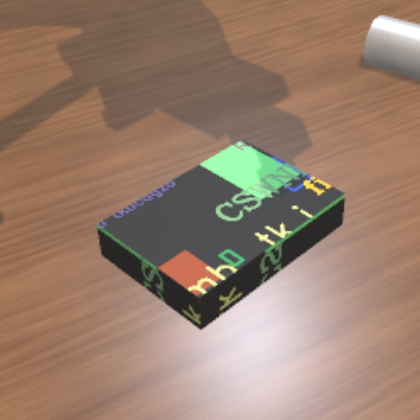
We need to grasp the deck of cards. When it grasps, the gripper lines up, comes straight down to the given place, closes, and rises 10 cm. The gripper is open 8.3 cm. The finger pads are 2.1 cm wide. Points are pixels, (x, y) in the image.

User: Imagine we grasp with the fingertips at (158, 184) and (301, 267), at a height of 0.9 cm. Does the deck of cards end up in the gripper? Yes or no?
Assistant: Yes
